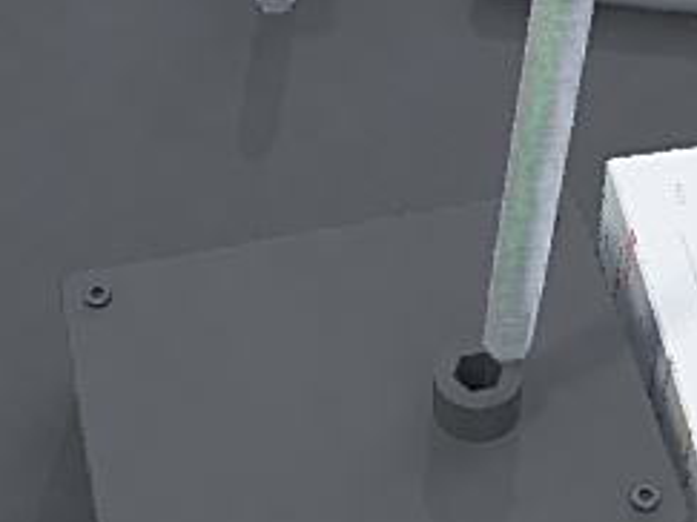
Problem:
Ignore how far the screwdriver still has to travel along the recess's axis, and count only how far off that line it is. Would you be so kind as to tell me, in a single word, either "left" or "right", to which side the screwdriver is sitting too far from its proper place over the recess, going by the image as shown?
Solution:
right

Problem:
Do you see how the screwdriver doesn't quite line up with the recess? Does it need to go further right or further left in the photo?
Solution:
It needs to go further left.

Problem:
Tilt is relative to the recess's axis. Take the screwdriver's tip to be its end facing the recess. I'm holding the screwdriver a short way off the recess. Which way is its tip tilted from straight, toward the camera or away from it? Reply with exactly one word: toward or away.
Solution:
toward

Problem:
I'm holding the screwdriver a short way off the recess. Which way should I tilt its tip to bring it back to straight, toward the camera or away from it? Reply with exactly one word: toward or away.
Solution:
away

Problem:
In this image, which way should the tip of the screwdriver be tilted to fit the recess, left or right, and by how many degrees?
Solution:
Right, 4.0 degrees

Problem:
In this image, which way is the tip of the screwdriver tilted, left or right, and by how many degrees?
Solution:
Left, 4.0 degrees

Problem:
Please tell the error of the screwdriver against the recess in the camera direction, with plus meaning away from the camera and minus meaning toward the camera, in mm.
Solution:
+1.6 mm

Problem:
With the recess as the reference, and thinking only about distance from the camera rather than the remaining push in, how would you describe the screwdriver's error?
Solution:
Further from the camera than the target

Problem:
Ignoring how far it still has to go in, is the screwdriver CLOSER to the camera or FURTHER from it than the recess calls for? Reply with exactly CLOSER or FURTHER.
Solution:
FURTHER
